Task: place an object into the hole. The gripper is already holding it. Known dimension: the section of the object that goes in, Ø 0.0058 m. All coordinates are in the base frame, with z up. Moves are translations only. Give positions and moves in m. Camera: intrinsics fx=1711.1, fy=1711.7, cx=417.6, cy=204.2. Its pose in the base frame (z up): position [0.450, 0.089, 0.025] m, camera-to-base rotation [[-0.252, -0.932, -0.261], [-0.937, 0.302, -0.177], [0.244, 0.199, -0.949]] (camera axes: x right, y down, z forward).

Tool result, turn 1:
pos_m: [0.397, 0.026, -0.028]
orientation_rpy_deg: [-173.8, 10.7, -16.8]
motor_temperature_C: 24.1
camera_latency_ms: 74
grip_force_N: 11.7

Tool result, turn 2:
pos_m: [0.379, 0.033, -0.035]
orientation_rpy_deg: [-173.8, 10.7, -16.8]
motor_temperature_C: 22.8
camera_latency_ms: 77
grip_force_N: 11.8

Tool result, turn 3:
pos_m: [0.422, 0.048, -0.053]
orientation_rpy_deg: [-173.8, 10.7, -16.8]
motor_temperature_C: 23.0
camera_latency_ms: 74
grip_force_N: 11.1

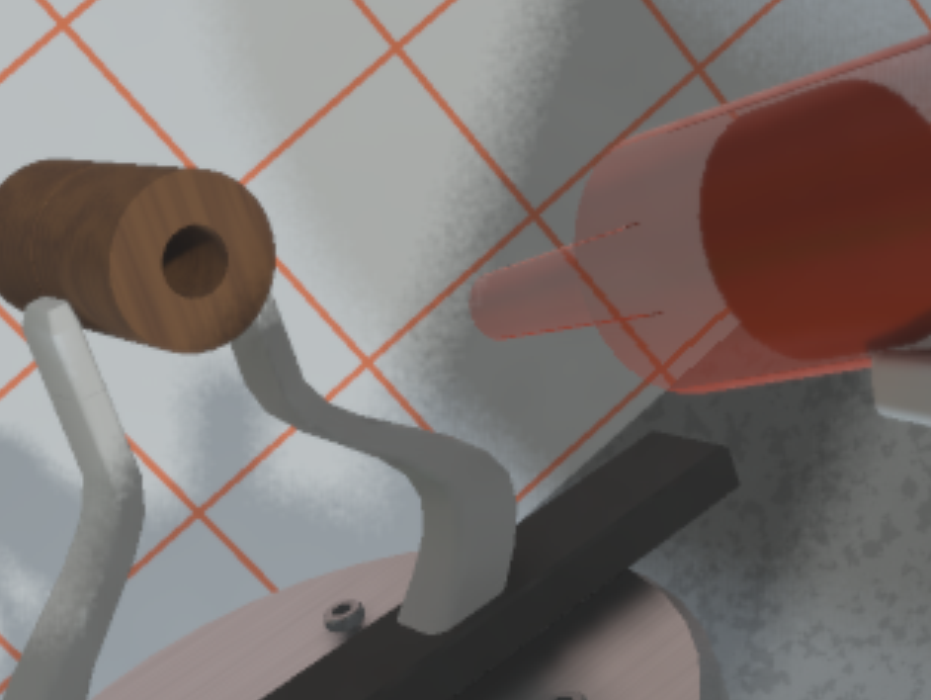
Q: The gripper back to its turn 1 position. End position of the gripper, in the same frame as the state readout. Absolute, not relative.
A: [0.397, 0.026, -0.028]
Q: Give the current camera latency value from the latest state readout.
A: 74 ms
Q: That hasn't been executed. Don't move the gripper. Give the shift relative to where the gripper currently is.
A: [0.000, 0.000, 0.000]
